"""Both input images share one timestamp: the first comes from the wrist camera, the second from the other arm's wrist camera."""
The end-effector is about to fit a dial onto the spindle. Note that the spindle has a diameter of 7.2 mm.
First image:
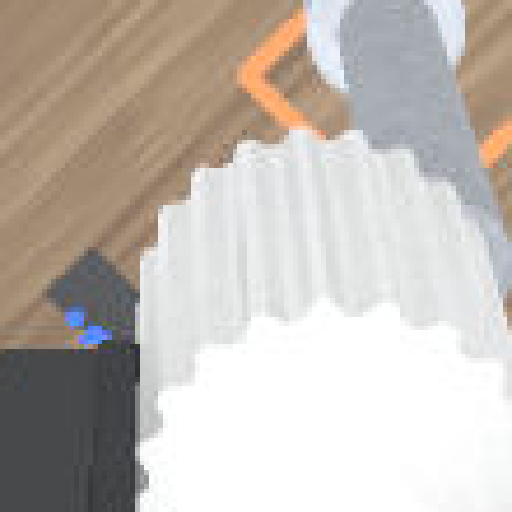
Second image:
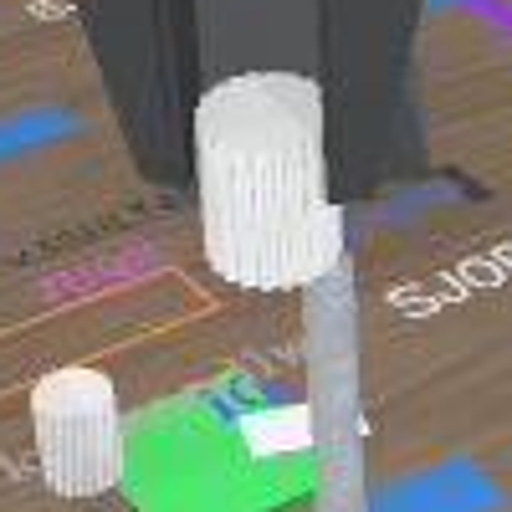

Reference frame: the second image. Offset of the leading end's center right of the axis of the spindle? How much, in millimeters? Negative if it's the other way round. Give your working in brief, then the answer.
Leading end at [274, 247], spindle at [325, 254]
Gap along the axis ≈ 1.0 mm
Pushed straight on, it lands at [274, 253]
Its miss has a component of 51.1 px left
Scale that way ≈ 7.43 px/mm
Offset = 51.1 / 7.43 = 6.9 mm
=> -6.9
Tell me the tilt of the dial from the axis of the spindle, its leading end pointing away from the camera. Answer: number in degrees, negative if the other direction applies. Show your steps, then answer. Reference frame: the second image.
Leading end at [274, 247]
20 mm back along its center line: [265, 126]
If it were straight, that would be at [265, 117]
The difference has a component of 7.6 px towards the camera
At about 3.81 px/mm, that's 7.6 / 3.81 = 2.0 mm
Its tail end leans asin(2.0 / 20) = 6° that way, so its leading end points away from the camera
=> 6
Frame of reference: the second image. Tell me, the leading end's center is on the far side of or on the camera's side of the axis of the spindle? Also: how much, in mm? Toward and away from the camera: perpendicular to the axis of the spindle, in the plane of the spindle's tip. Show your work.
The second image: leading end at [274, 247], spindle at [325, 254]
The first image: leading end at [314, 293], spindle at [447, 274]
Let g be the gap along the axis, d the offset away from the second image's camera, and s the offset to the right in the second image
s ≈ -6.9 mm
In the second image it looks 1.3 mm out along the axis: 0.84 g + 0.55 d + 0.01 s = 1.3
In the first image it looks -0.7 mm out along the axis: 0.3 g - 0.95 d = -0.7
Solving: g = 1.0 mm, d = 1.0 mm
=> 1.0 mm to the far side
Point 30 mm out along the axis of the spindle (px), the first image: [500, 486]
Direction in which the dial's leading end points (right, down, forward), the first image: [0.02, -0.33, 0.94]
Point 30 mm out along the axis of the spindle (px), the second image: [315, 56]
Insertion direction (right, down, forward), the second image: [0.00, 0.79, 0.61]
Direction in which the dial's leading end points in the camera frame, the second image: [-0.01, 0.72, 0.69]
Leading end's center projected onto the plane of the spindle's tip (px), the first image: [313, 287]
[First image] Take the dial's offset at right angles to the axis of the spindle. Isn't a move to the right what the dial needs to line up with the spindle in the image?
Yes
